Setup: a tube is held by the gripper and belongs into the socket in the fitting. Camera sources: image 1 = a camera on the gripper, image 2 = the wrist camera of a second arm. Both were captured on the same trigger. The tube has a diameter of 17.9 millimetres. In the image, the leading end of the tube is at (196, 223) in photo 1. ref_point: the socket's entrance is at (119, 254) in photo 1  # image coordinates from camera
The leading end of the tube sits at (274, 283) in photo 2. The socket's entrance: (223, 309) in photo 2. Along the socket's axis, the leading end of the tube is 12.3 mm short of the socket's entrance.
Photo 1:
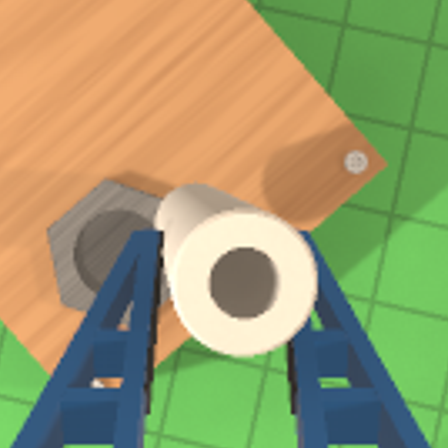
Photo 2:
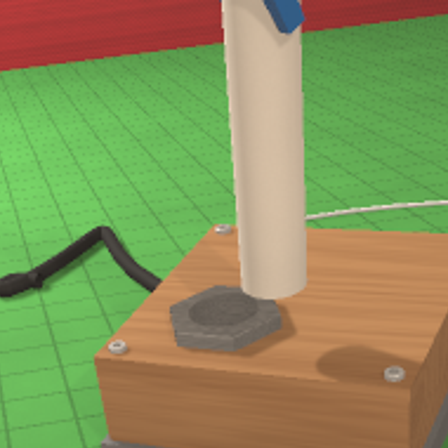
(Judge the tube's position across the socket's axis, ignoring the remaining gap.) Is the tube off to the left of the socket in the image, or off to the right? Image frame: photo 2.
It's off to the right.

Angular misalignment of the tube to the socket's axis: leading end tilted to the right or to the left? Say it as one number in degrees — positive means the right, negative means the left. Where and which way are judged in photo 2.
-1.3

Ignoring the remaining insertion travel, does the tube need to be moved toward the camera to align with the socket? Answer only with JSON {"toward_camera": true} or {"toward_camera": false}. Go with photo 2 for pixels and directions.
{"toward_camera": false}

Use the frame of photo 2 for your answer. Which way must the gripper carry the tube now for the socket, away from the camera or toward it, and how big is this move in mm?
Away from the camera, 12 mm.

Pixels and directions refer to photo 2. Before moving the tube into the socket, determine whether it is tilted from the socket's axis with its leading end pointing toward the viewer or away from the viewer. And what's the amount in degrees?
Away, 2.2°

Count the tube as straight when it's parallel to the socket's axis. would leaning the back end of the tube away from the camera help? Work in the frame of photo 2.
yes
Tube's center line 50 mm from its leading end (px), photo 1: (211, 242)
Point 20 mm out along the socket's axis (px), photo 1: (113, 263)
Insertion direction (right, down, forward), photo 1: [-0.03, -0.02, 1.00]
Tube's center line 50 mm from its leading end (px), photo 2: (265, 95)
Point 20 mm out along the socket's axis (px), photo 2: (216, 244)
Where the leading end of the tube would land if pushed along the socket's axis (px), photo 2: (277, 323)
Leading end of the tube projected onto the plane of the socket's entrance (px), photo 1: (195, 220)

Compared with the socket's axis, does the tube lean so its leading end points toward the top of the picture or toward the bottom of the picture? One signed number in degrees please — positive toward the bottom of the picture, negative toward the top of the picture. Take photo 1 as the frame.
+0.2
